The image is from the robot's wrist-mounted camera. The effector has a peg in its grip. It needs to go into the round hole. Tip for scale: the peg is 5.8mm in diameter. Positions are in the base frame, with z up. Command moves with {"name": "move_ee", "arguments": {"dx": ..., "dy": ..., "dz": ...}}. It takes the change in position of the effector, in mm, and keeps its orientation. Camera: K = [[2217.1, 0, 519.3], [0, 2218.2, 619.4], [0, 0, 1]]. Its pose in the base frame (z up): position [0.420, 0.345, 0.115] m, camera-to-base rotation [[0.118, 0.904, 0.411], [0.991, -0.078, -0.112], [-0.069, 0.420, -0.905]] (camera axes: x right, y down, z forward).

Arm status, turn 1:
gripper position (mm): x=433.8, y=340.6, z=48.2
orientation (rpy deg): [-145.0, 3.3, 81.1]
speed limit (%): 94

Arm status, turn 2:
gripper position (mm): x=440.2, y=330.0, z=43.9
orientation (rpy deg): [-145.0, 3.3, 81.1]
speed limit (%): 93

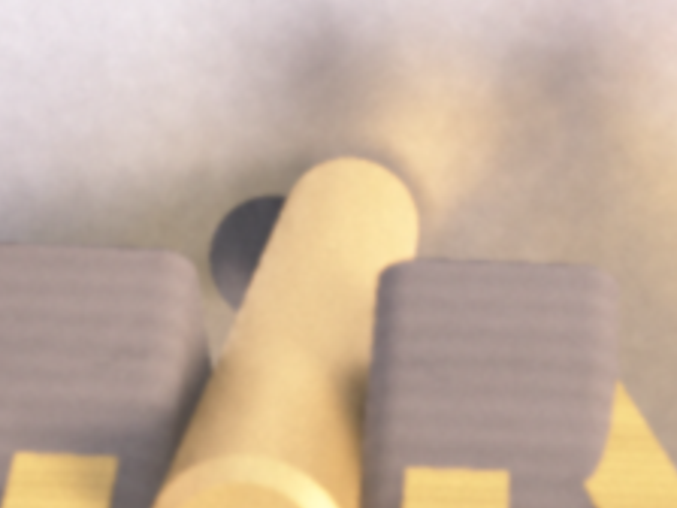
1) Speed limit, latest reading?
93%

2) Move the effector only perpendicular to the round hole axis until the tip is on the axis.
{"name": "move_ee", "arguments": {"dx": 1.8, "dy": -3.8, "dz": 0.0}}
